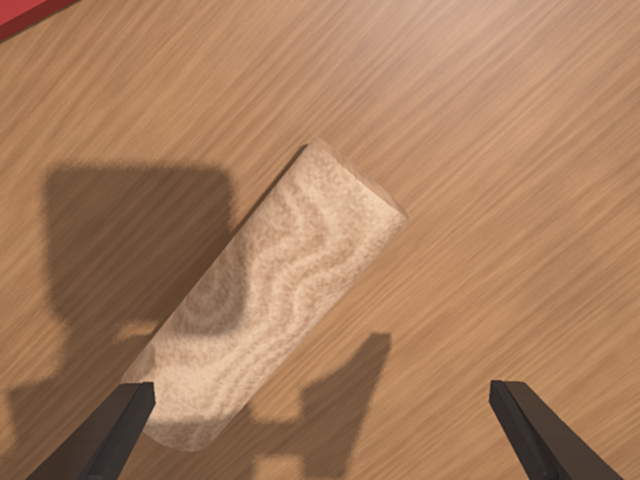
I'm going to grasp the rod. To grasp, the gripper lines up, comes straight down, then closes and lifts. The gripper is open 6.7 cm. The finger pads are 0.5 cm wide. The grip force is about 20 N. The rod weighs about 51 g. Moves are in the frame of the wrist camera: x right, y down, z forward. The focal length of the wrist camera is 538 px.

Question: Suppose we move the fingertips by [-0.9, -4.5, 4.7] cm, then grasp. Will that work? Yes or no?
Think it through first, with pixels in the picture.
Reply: Open fingertips: [174, 188] and [406, 187]
Their height above the table: 1.0 cm
Way in: clear.
The fingers overlap it by 2.5 cm from their tips.
They meet a corner or a slope.
That's too steep for friction to hold.
Answer: No

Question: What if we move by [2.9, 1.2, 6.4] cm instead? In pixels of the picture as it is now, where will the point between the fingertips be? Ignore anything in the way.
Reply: [412, 372]

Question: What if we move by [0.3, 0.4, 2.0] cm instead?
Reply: [332, 384]

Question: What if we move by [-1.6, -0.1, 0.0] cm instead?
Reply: [242, 386]

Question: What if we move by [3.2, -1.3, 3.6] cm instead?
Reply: [439, 302]

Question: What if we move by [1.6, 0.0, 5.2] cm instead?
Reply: [376, 341]

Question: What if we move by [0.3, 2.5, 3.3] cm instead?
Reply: [333, 452]
